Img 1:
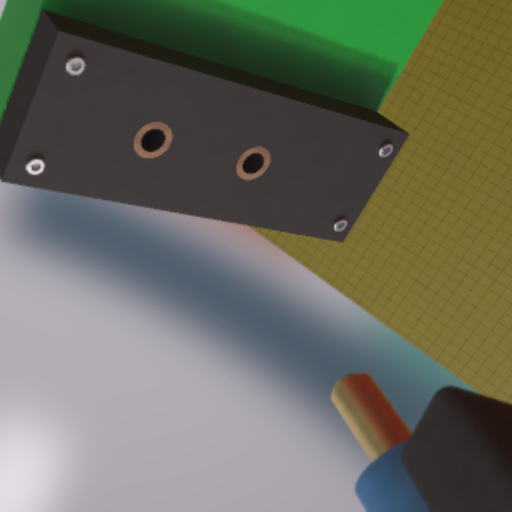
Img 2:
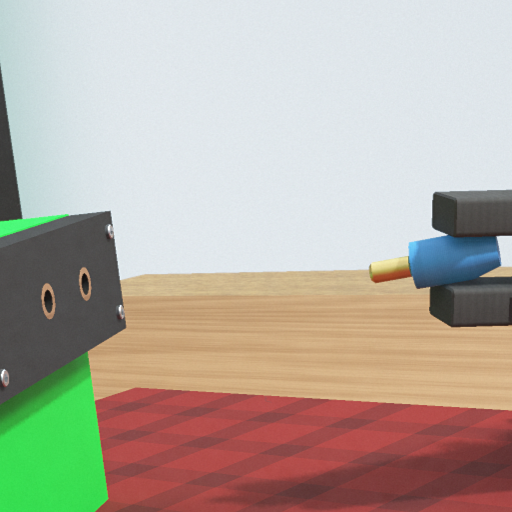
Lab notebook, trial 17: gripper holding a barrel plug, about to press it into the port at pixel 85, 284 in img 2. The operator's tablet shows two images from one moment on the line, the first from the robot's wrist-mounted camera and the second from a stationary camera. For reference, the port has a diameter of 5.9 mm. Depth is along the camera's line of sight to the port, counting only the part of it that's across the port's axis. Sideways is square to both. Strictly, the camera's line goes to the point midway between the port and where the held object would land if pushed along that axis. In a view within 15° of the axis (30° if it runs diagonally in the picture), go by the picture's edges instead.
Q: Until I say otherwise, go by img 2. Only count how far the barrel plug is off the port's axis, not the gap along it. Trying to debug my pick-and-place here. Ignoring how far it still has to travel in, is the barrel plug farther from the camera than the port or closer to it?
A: Farther
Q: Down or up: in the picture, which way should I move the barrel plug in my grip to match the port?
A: up
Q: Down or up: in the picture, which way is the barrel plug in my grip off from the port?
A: down
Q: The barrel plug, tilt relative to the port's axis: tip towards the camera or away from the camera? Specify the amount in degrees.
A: 0°
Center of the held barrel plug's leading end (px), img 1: [348, 383]
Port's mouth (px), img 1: [153, 140]
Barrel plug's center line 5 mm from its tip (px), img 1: [372, 419]
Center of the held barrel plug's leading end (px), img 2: [370, 273]
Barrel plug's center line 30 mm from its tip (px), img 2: [489, 251]
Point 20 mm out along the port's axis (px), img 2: [155, 277]
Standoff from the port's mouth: 74.8 mm
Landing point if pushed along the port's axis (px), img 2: [97, 298]
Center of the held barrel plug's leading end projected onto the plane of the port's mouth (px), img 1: [129, 110]
